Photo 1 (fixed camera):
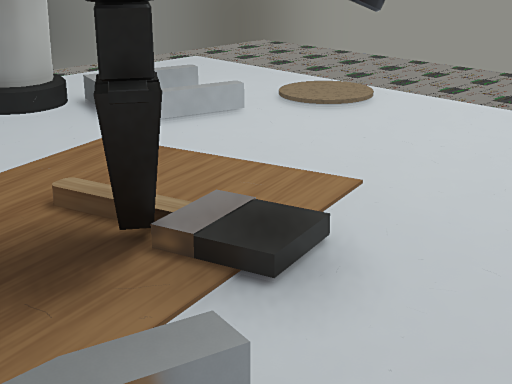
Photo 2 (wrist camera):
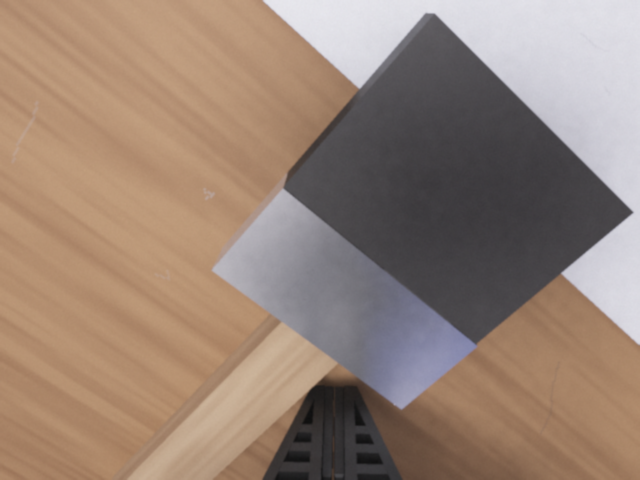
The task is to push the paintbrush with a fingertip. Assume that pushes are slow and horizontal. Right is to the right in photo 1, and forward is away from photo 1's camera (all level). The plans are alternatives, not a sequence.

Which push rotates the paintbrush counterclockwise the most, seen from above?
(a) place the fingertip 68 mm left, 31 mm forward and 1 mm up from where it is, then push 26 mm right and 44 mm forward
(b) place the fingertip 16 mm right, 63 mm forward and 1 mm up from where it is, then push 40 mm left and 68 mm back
(b)
